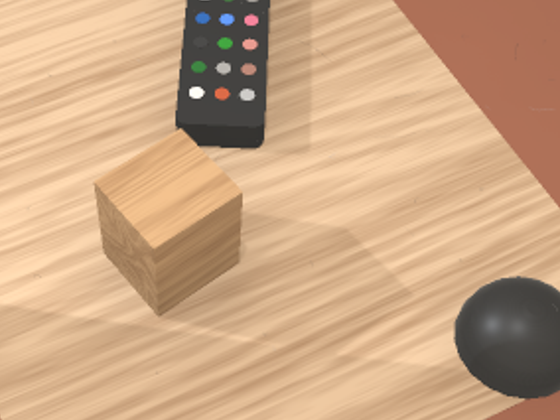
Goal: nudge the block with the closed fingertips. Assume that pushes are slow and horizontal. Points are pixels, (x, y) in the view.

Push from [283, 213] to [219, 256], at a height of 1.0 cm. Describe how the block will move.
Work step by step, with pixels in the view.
In the view, it goes mostly left.
The center of mass is at [169, 223]. Projected to the push's height, it's at [170, 245].
The push's line passes below the center of mass.
Pushing left, below the center of mass, turns it clockwise.
Answer: It slides, and turns clockwise by about 10° (seen from above).
